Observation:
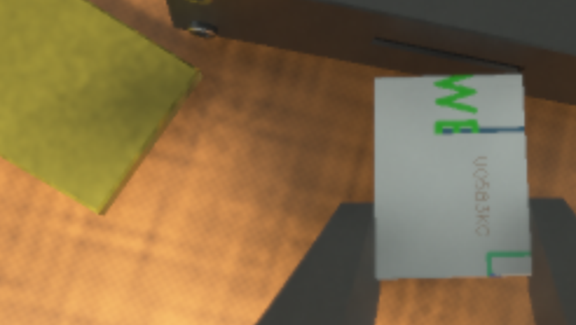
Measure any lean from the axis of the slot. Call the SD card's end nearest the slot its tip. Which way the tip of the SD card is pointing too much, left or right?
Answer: It points too much to the left.
